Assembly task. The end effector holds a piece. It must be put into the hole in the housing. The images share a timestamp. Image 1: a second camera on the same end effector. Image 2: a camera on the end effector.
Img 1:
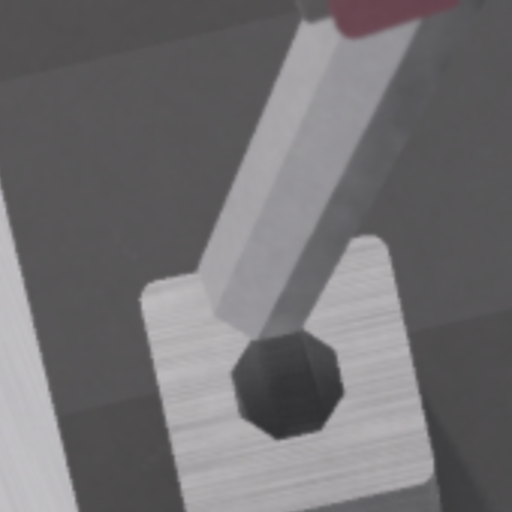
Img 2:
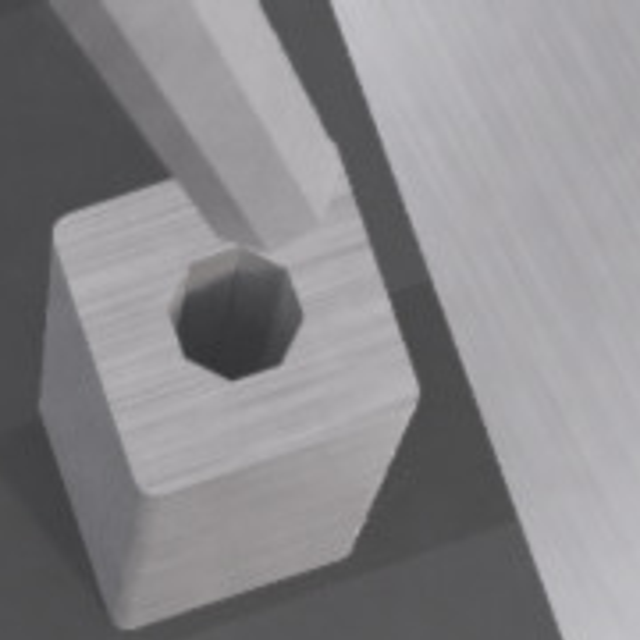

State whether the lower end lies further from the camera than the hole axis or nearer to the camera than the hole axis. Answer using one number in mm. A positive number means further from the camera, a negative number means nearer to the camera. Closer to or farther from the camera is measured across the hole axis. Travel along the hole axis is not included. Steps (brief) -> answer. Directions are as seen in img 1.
Img 1: lower end at (259, 282), hole at (287, 383)
Img 2: lower end at (268, 179), hole at (235, 314)
Let g be the gap along the axis, d the offset away from img 1's camera, and s the offset to the right in img 1
s ≈ 0.4 mm
In img 1 it looks 6.5 mm out along the axis: 0.28 g + 0.96 d = 6.5
In img 2 it looks 7.2 mm out along the axis: 0.36 g - 0.72 d - 0.59 s = 7.2
Solving: g = 21.6 mm, d = 0.5 mm
Answer: 0.5

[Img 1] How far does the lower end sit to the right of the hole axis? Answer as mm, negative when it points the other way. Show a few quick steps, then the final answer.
Lower end at (259, 282), hole at (287, 383)
Gap along the axis ≈ 21.7 mm
Pushed straight in, it lands at (291, 375)
Its miss has a component of 5.7 px to the right
Scale that way ≈ 13.57 px/mm
Offset = 5.7 / 13.57 = 0.4 mm
Answer: 0.4

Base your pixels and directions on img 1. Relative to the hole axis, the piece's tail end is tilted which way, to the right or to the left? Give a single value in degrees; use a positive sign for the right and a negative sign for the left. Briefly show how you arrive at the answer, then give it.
Lower end at (259, 282)
30 mm back along its center line: (361, 73)
If it were straight, that would be at (198, 103)
The difference has a component of 164.1 px to the right
At about 18.59 px/mm, that's 164.1 / 18.59 = 8.8 mm
Its tail end leans asin(8.8 / 30) = 17° that way, so its lower end points to the left
Answer: 17
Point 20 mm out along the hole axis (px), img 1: (258, 298)
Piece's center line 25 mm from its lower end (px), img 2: (174, 25)
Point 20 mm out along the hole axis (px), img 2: (268, 182)
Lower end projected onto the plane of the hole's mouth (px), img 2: (232, 322)
